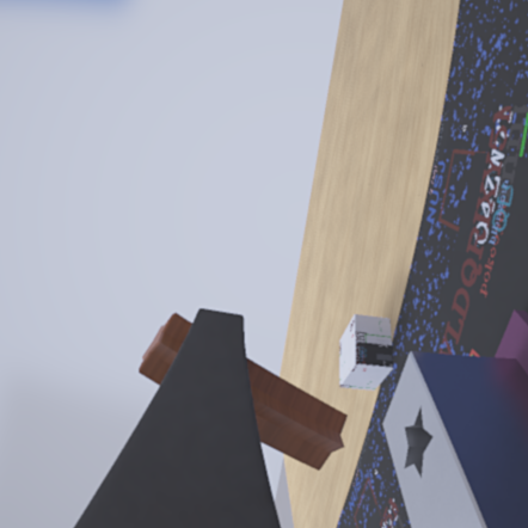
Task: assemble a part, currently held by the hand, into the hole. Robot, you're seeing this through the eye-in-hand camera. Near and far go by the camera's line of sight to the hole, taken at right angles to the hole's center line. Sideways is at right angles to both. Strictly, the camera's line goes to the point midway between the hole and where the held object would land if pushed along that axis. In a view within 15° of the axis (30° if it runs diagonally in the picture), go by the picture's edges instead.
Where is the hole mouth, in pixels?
(416, 443)

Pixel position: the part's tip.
(330, 441)

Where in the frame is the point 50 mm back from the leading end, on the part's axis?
(157, 343)

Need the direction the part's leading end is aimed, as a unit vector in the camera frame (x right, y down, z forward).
[0.80, 0.57, 0.20]

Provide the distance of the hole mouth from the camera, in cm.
13.3 cm

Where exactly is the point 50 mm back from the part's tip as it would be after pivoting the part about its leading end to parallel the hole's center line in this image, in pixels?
(132, 413)

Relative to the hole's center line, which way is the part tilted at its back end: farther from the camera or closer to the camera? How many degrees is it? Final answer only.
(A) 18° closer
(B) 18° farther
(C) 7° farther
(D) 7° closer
A

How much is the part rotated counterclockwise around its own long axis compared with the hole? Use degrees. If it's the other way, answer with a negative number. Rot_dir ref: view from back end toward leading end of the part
-14

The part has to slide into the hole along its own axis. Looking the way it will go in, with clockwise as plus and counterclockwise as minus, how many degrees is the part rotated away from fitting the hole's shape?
+14°

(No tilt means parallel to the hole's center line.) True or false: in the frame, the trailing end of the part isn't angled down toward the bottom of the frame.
True

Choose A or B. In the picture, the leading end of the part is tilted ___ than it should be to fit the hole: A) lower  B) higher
A

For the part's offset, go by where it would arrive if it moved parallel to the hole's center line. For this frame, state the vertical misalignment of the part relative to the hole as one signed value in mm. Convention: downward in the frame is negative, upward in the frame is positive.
-0.8 mm

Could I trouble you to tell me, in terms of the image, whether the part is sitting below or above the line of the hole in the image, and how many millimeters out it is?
Below, 0.8 mm

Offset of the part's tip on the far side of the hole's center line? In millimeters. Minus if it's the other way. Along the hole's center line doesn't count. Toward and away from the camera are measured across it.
-0.4
